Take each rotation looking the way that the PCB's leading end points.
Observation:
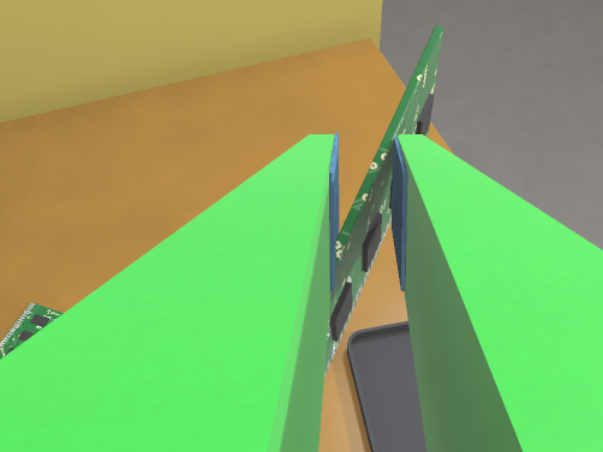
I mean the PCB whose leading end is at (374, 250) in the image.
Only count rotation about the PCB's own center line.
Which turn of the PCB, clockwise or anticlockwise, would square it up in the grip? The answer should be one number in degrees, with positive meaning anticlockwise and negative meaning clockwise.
22
